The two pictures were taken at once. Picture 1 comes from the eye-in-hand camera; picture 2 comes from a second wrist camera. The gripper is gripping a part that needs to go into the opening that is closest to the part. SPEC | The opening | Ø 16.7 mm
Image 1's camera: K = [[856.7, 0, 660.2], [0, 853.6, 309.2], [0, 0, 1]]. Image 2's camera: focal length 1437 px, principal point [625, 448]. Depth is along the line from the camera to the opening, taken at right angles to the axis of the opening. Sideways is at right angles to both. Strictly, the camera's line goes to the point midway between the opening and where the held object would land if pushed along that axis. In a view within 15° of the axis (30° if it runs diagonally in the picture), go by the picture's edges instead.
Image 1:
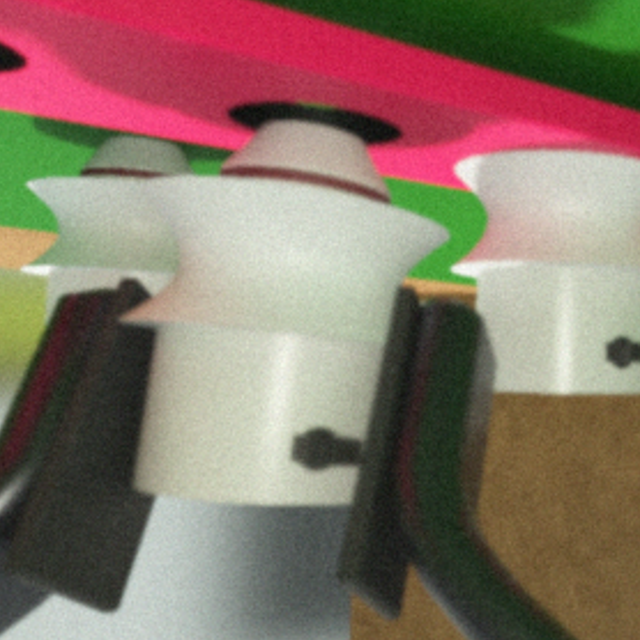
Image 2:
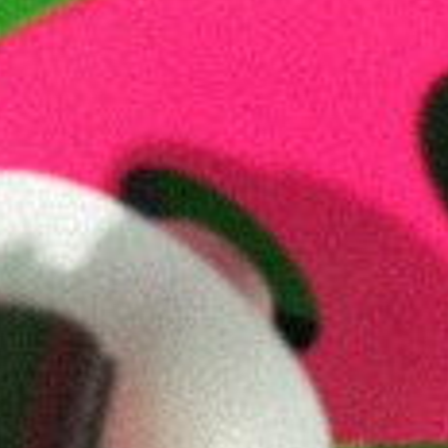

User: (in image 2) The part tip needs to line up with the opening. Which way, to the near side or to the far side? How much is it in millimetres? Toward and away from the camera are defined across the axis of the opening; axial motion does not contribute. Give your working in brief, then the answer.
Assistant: Image 2: tip at [208, 278], opening at [218, 265]
Image 1: tip at [315, 137], opening at [317, 125]
Let g be the gap along the axis, d the offset away from image 2's camera, and s the offset to the right in image 2
s ≈ 0.1 mm
In image 2 it looks 1.1 mm out along the axis: 0.88 g + 0.47 d = 1.1
In image 1 it looks -0.2 mm across the axis (right is positive): 1.0 d + 0.08 s = -0.2
Solving: g = 1.4 mm, d = -0.2 mm
Final answer: far side, 0.2 mm
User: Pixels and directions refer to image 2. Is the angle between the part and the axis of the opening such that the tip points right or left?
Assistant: left
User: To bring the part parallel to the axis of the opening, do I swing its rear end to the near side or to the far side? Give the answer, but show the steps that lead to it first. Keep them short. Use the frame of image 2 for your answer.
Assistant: If it were straight, the part would be seen about 63° from end-on
It's seen about 58° from end-on
Its rear end leans 63 - 58 = 5° to the near side, so its tip points to the far side
Final answer: far side
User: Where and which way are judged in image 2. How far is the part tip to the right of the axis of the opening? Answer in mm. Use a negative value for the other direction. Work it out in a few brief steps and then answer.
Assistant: Tip at [208, 278], opening at [218, 265]
Gap along the axis ≈ 1.3 mm
Pushed straight in, it lands at [220, 265]
Its miss has a component of 1.9 px right
Scale that way ≈ 15.37 px/mm
Offset = 1.9 / 15.37 = 0.1 mm
Final answer: 0.1
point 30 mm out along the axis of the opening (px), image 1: [302, 420]
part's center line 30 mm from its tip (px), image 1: [273, 434]
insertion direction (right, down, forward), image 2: [0.48, -0.70, 0.53]
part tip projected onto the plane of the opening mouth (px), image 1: [316, 125]
